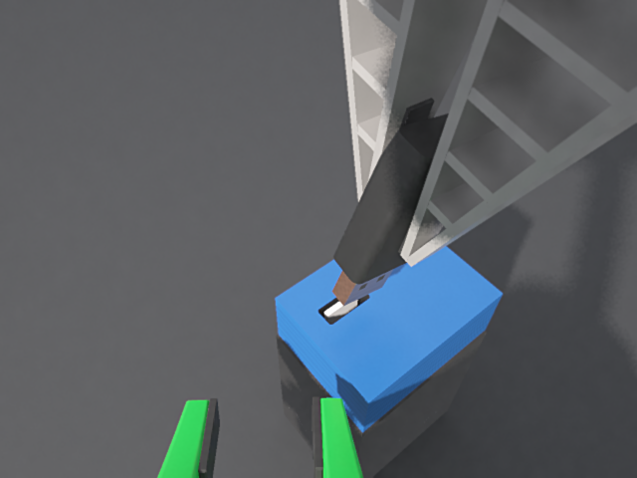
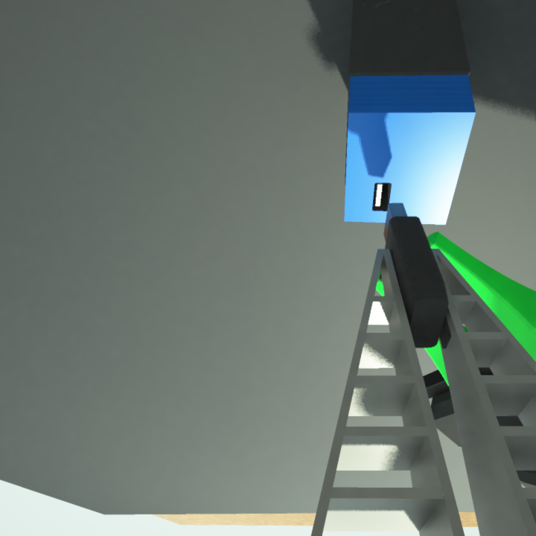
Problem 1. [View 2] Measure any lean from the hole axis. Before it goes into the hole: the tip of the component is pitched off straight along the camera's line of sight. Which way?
Away from the lens
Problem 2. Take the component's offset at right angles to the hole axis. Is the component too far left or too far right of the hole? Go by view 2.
right
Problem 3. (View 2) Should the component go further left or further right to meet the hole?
left
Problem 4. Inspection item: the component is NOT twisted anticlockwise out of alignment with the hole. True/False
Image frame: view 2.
True
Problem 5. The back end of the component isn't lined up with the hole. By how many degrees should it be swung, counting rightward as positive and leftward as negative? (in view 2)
-9°
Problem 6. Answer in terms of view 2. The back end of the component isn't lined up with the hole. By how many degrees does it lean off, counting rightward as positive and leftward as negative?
+9°
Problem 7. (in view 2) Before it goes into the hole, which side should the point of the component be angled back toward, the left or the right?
It should be angled back toward the right.
